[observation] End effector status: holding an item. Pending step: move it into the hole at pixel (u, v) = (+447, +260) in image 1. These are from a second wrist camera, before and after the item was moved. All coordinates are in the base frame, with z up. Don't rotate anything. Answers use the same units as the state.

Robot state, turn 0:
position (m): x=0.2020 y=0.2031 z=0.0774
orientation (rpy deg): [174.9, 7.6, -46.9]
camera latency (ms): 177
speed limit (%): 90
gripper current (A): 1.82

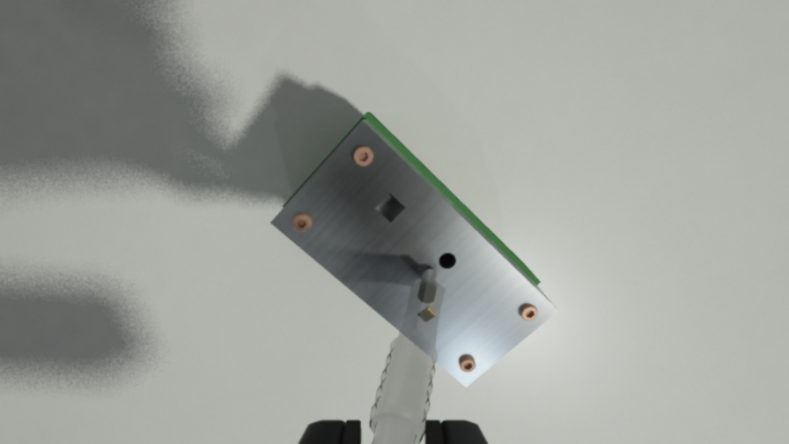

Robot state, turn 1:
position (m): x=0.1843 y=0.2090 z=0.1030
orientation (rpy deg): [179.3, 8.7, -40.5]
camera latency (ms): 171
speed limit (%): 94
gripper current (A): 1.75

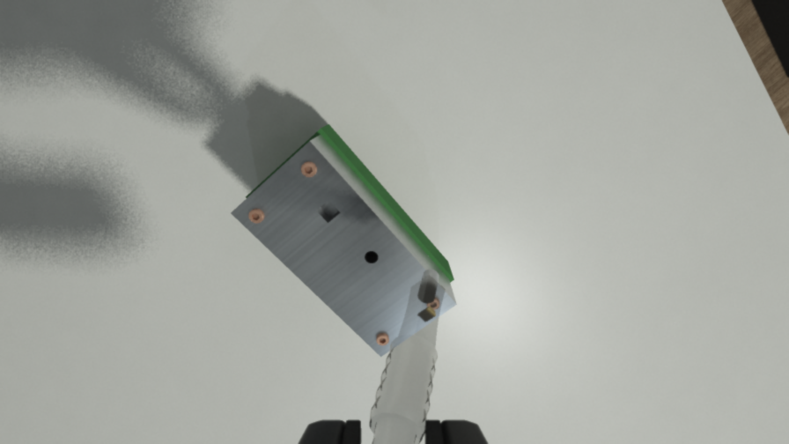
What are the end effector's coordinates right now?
x=0.1843 y=0.2090 z=0.1030

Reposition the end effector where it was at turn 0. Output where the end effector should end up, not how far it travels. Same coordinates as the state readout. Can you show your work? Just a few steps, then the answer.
Now at x=0.1843 y=0.2090 z=0.1030
Move by x=0.0177 y=-0.0059 z=-0.0256
x: 0.1843 + 0.0177 = 0.2020
y: 0.2090 - 0.0059 = 0.2031
z: 0.1030 - 0.0256 = 0.0774
Answer: x=0.2020 y=0.2031 z=0.0774
